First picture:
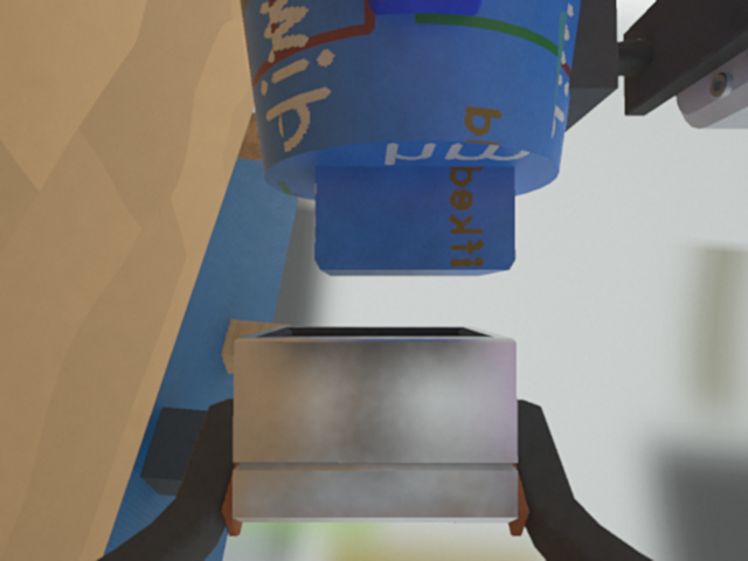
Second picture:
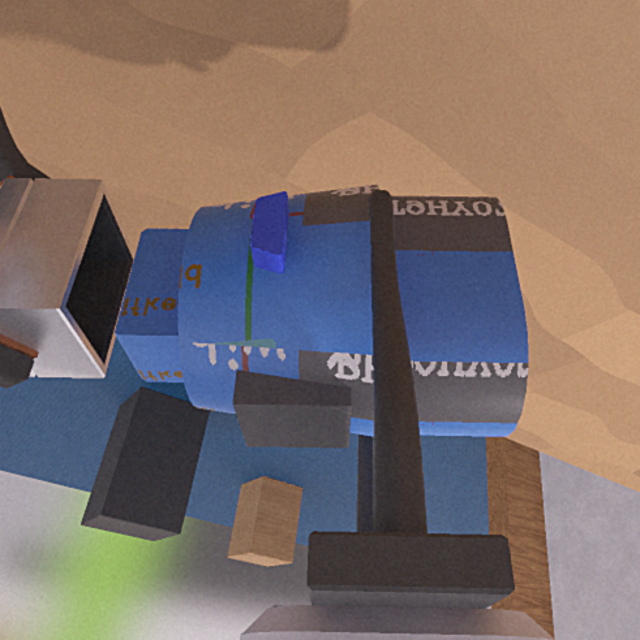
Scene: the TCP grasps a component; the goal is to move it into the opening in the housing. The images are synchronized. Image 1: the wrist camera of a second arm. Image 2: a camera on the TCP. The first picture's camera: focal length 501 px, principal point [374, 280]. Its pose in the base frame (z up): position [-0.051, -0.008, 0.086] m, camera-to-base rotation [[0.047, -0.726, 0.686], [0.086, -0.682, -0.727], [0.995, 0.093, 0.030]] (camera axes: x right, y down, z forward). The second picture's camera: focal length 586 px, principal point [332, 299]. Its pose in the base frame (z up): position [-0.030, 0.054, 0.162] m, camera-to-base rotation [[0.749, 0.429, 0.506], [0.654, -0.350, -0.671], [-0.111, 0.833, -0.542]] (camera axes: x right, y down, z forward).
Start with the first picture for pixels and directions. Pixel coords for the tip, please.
[409, 273]
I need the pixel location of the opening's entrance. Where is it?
[375, 331]
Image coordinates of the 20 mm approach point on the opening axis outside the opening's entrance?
[375, 206]
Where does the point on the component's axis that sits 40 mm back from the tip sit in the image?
[408, 34]
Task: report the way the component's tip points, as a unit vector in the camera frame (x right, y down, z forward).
[0.00, 1.00, -0.04]
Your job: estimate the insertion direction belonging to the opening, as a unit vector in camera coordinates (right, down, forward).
[0.00, 1.00, -0.04]
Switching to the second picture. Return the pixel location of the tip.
[141, 305]
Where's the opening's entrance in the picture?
[104, 279]
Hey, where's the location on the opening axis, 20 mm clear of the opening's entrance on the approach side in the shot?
[189, 280]
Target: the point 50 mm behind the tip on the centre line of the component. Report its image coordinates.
[356, 308]
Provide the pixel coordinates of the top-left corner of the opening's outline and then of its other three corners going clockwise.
[104, 198], [131, 260], [104, 359], [68, 305]
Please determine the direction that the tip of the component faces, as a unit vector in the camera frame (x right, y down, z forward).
[-1.00, -0.02, 0.01]
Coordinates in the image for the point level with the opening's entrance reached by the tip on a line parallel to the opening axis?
[101, 304]
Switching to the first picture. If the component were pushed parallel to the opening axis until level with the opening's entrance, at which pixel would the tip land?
[409, 330]
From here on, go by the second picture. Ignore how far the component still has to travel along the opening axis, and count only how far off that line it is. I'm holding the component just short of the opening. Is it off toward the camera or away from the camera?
It's off toward the camera.
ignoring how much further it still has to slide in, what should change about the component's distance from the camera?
make it farther
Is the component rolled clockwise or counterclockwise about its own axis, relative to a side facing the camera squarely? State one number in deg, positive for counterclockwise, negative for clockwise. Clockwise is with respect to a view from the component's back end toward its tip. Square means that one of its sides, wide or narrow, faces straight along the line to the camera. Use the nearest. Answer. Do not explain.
-33
